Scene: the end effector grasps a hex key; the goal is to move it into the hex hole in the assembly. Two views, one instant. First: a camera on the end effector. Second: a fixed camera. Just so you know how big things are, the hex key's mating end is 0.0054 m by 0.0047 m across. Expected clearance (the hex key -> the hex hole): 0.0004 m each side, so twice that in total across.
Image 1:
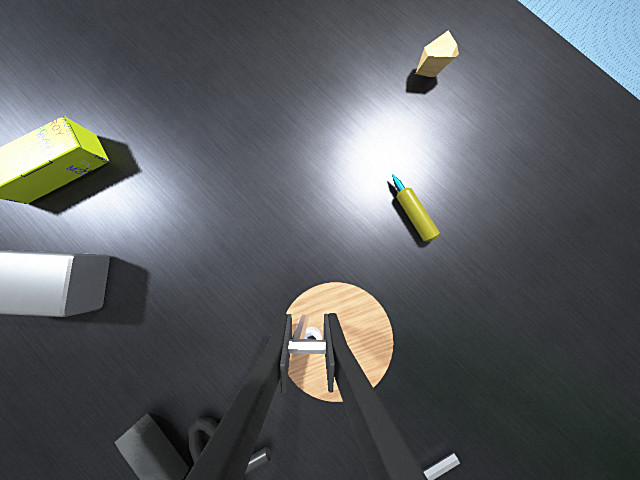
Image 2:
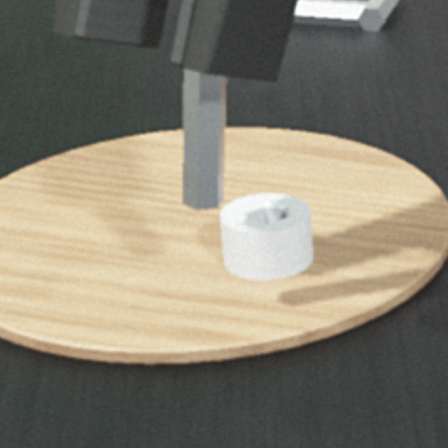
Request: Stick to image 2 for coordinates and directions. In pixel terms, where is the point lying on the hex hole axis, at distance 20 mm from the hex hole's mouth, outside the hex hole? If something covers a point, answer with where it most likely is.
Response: (258, 82)
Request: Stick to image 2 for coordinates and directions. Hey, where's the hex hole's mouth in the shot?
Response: (266, 212)
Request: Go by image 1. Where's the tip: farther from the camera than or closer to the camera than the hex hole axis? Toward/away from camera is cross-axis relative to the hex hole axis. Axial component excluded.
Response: Closer
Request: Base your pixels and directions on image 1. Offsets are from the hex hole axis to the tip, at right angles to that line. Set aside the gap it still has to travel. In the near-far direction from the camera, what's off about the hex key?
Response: It's too near the camera.
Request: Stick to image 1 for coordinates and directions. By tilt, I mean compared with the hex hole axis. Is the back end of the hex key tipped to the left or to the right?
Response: left
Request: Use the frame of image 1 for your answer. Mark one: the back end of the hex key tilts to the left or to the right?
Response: left
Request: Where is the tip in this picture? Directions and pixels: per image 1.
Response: (304, 318)
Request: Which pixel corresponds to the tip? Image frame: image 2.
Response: (203, 204)
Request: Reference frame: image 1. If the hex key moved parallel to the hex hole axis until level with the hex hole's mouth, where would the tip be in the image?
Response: (304, 314)
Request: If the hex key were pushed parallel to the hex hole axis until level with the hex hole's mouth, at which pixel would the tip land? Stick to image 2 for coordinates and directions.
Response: (207, 261)
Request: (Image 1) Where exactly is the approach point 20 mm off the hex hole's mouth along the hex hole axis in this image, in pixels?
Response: (311, 354)
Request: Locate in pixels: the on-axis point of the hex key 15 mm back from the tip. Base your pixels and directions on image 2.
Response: (204, 98)
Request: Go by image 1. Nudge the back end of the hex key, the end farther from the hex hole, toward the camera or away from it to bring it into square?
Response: Toward the camera
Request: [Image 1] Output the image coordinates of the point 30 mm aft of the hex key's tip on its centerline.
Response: (297, 340)
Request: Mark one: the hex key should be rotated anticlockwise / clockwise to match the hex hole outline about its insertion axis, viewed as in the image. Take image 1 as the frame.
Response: anticlockwise
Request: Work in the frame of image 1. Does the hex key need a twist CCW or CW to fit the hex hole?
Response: It needs a 20° twist CCW.
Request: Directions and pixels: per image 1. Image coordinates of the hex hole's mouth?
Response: (311, 340)
